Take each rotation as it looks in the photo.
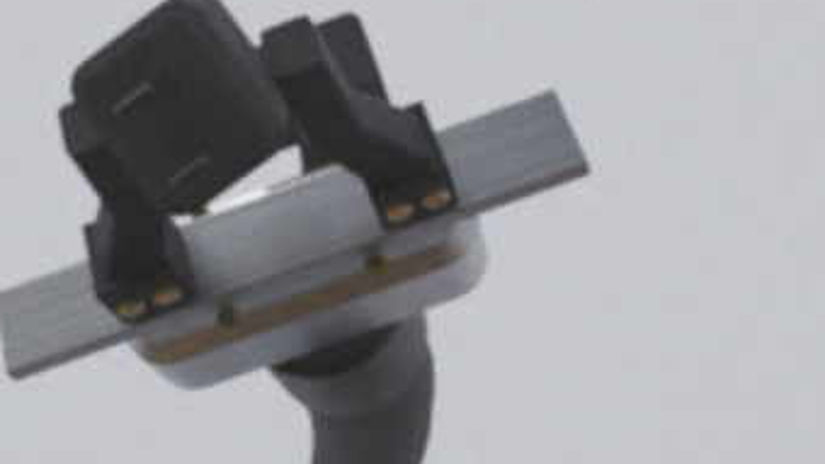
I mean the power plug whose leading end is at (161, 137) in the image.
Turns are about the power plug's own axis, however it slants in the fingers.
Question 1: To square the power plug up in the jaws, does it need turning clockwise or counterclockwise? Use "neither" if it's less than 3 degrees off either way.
clockwise

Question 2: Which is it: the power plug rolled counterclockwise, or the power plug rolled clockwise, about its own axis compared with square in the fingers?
counterclockwise
